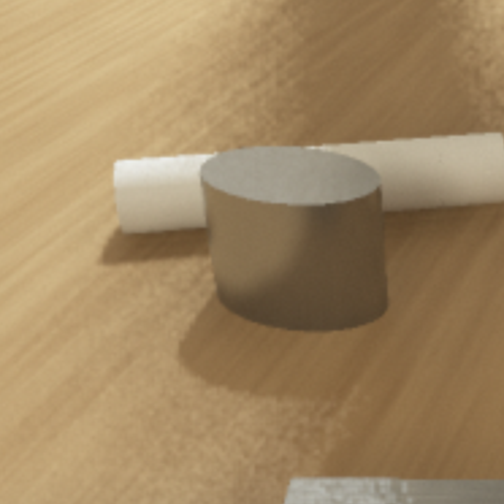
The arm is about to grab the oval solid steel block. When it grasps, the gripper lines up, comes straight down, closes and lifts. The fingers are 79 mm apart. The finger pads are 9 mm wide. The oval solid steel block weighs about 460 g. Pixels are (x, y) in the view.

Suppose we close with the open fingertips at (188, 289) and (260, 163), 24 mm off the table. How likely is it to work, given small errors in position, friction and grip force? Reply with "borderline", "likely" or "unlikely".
borderline
